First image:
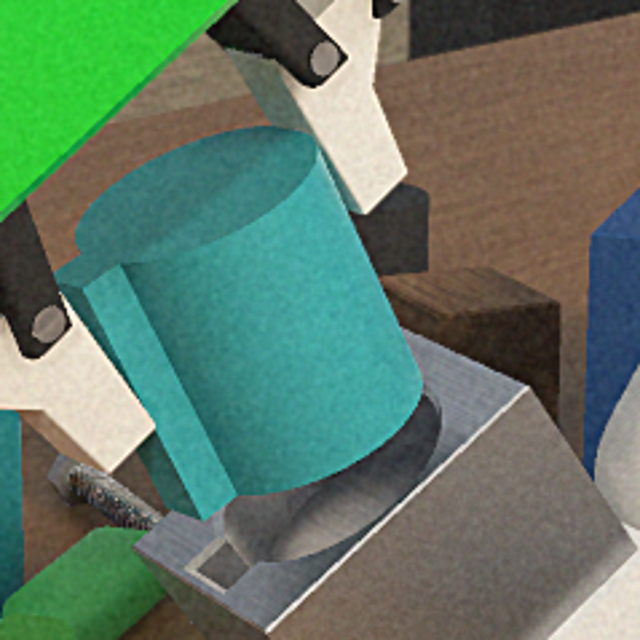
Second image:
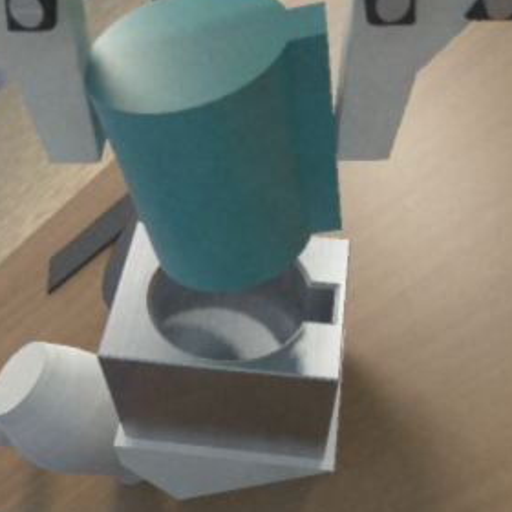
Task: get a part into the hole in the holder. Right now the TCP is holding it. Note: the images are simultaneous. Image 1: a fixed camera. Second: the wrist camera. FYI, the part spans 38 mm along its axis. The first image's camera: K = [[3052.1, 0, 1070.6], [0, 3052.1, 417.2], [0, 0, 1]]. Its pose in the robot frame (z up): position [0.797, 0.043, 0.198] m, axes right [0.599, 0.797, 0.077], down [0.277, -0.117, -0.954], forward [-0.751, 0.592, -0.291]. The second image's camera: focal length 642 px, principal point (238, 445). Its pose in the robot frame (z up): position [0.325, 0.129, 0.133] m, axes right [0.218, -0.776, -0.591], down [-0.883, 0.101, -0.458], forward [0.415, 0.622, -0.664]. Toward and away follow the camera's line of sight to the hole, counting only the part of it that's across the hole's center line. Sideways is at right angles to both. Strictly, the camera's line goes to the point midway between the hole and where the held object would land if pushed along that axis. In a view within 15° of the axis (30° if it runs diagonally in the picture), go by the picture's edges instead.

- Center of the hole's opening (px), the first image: (327, 466)
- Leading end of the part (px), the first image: (307, 421)
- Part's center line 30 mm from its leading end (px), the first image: (219, 240)
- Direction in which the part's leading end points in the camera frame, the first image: [0.25, 0.80, 0.54]
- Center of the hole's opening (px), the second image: (230, 294)
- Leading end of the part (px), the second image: (232, 230)
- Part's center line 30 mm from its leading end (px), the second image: (196, 90)
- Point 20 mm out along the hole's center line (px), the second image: (226, 221)
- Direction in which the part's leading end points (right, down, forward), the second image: [0.19, 0.48, 0.85]
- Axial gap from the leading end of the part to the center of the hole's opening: 0.0118 m
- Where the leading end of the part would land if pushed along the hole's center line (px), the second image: (234, 271)
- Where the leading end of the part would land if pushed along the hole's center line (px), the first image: (351, 479)
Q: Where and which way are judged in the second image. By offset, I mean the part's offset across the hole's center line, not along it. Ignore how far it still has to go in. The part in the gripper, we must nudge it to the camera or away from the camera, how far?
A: To the camera, 6.5 mm.
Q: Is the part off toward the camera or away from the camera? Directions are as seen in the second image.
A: away from the camera
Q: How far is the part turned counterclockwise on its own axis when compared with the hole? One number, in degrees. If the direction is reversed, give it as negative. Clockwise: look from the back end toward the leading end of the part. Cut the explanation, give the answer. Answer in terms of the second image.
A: 7
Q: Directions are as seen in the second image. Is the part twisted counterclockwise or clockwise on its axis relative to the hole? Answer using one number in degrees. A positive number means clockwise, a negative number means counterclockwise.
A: -7
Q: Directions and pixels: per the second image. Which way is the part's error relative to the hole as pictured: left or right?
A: Right
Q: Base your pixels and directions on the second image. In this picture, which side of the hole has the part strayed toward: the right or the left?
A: It has strayed toward the right.
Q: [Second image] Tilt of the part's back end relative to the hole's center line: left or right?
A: Left
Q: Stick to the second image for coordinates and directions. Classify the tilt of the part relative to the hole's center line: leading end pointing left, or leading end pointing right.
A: Right
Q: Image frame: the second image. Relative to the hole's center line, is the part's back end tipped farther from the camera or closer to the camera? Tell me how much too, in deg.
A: Farther, 1 degree
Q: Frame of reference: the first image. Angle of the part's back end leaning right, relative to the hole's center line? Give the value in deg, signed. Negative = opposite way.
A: 9
